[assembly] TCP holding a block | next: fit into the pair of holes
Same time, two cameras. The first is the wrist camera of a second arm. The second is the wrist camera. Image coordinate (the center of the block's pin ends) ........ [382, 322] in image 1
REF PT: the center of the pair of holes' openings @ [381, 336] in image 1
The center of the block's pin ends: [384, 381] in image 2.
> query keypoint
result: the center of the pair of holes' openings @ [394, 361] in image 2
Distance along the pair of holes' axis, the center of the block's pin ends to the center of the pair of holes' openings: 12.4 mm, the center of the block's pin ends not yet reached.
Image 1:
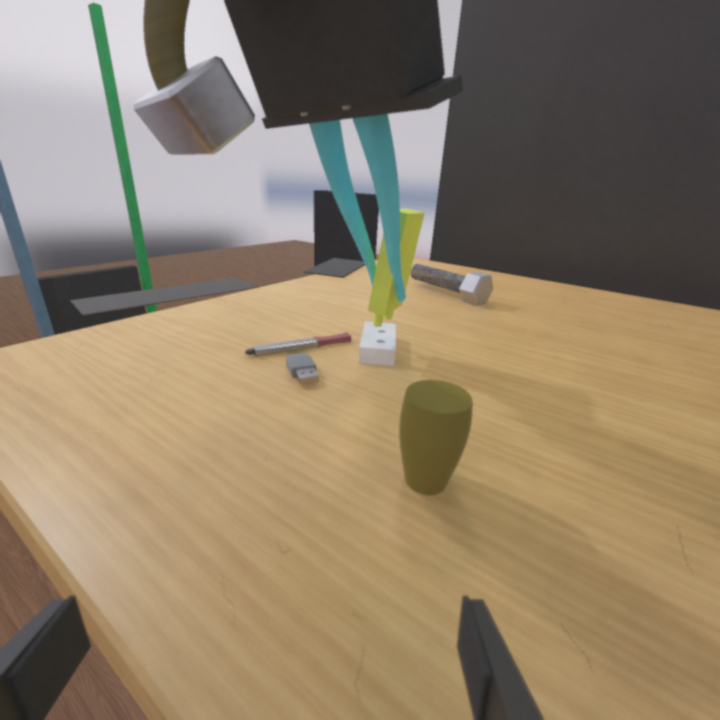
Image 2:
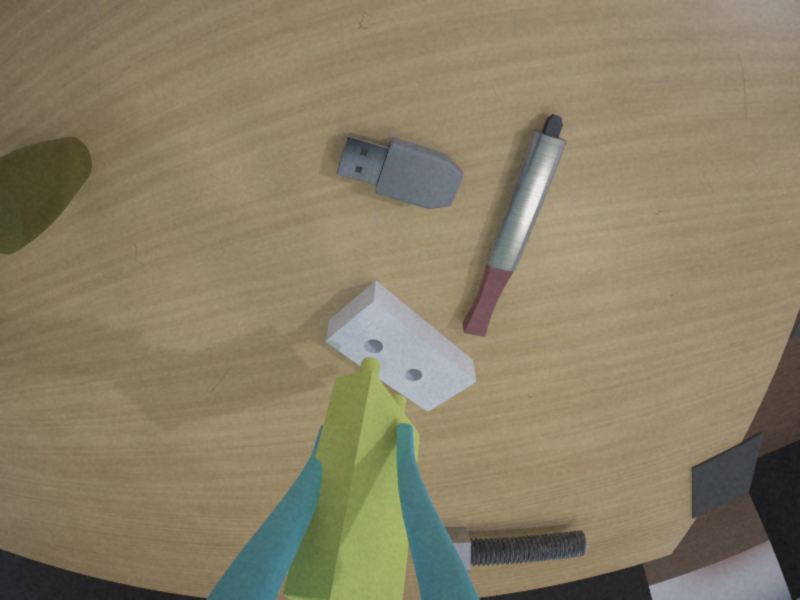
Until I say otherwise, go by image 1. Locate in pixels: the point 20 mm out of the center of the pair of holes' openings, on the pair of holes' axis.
[383, 310]
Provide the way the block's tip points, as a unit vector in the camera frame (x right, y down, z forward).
[-0.18, 0.88, 0.44]
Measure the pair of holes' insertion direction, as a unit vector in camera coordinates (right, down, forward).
[-0.05, 0.90, 0.43]
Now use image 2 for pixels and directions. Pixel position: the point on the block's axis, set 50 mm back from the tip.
[361, 524]
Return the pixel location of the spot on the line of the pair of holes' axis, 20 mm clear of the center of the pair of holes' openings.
[393, 404]
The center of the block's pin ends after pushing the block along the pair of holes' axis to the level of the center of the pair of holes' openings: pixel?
[385, 355]
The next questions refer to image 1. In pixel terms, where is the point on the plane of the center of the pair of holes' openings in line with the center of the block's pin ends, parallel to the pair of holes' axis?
[381, 338]
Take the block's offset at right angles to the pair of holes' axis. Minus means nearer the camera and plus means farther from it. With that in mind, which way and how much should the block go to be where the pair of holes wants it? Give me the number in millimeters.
+4 mm
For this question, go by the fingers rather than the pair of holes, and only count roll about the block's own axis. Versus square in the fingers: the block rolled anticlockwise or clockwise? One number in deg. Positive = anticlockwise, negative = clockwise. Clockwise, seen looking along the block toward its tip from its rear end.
23
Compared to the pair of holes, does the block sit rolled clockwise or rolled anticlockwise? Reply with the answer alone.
clockwise
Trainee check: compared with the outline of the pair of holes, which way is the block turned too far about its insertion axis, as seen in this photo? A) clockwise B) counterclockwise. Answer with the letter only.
A
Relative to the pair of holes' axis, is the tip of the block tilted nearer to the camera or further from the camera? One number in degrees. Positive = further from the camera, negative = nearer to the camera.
1
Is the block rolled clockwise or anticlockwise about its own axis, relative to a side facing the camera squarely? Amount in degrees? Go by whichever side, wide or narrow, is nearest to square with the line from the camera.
clockwise, 18 degrees
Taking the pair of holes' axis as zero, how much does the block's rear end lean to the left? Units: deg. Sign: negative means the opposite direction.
-8
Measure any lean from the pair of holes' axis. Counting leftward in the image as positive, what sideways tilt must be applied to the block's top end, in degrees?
8°
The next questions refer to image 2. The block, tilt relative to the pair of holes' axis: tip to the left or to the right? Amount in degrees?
right, 6 degrees
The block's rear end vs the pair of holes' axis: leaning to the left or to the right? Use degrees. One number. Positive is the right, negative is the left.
-6
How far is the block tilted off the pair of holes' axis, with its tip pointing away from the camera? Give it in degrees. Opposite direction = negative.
-5
